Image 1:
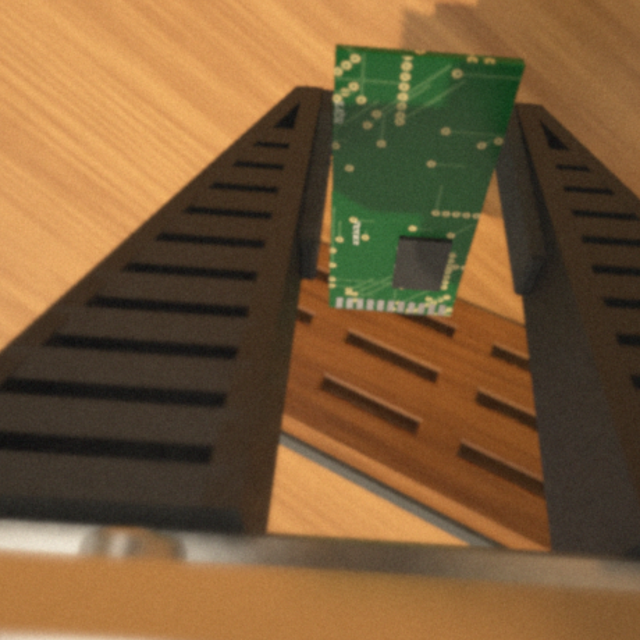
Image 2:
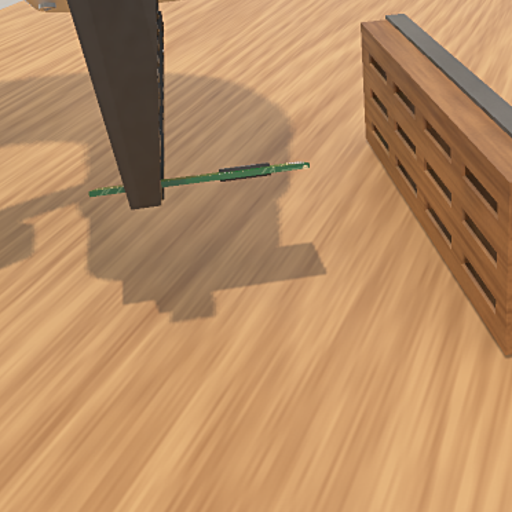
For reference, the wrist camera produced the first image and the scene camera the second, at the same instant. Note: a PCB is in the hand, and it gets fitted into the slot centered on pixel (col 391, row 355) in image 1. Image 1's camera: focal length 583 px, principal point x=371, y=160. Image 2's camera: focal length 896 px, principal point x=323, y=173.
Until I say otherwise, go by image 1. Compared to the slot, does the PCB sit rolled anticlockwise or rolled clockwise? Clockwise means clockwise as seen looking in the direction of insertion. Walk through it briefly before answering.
Across its tip, its midline runs from x=329, y=304 to x=449, y=312
Matched to the slot, that would run from x=335, y=285 to x=446, y=333
So it's rolled about 22° anticlockwise
So: Anticlockwise
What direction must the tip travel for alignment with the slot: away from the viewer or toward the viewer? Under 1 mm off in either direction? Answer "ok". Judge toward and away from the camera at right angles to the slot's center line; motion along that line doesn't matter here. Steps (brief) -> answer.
Image 1: tip at x=389, y=308, slot at x=391, y=355
Image 2: tip at x=304, y=164, slot at x=437, y=181
Let g be the gap along the axis, d the offset away from image 1's camera, and s the offset to the right in image 1
s ≈ -2.1 mm
In image 1 it looks 8.7 mm out along the axis: 0.46 g + 0.89 d + 0.01 s = 8.7
In image 2 it looks 37.4 mm out along the axis: 0.96 g + 0.05 d + 0.26 s = 37.4
Solving: g = 40.1 mm, d = -10.9 mm
So: Away
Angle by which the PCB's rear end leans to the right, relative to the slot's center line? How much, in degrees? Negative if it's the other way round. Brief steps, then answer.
Tip at x=389, y=308
50 mm back along its center line: x=420, y=116
If it were straight, that would be at x=420, y=116
The difference has a component of 0.0 px to the left
At about 7.24 px/mm, that's 0.0 / 7.24 = 0.0 mm
Its rear end leans asin(0.0 / 50) = 0° that way
So: 0
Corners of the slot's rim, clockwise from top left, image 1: x=349, y=330, x=439, y=371, x=435, y=382, x=343, y=340
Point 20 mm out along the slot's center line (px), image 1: x=398, y=315
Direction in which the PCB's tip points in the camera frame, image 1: [-0.06, 0.71, 0.70]
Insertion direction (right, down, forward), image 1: [-0.06, 0.71, 0.70]
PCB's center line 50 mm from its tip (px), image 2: x=130, y=187
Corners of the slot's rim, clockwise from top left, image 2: x=424, y=160, x=450, y=194, x=450, y=204, x=424, y=170
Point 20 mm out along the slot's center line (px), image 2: x=372, y=190
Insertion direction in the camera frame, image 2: [0.98, -0.13, 0.15]
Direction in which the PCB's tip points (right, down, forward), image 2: [0.98, -0.13, 0.15]
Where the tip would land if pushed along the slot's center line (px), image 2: x=435, y=147
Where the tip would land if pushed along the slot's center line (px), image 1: x=375, y=394
